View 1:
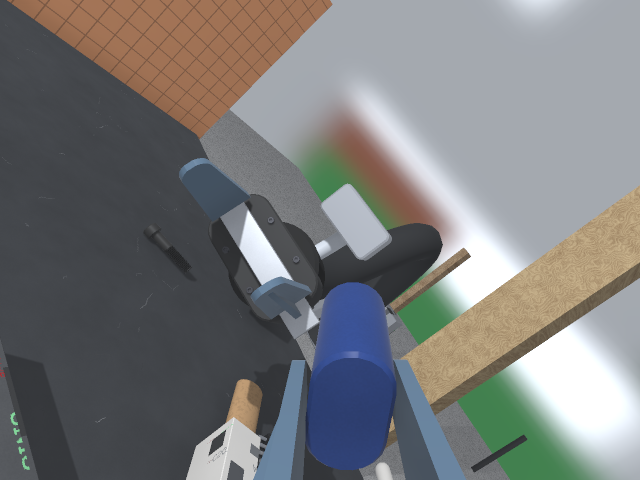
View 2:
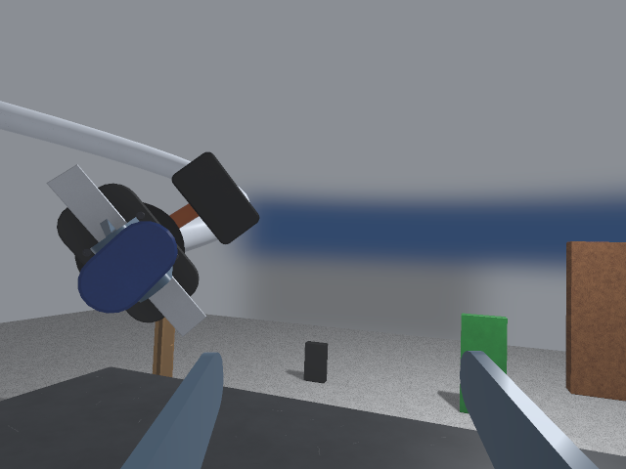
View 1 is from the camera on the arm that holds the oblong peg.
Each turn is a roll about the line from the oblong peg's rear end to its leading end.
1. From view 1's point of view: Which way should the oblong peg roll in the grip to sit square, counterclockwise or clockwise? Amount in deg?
counterclockwise, 7°

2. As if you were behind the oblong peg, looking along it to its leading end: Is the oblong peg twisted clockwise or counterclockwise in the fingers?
clockwise
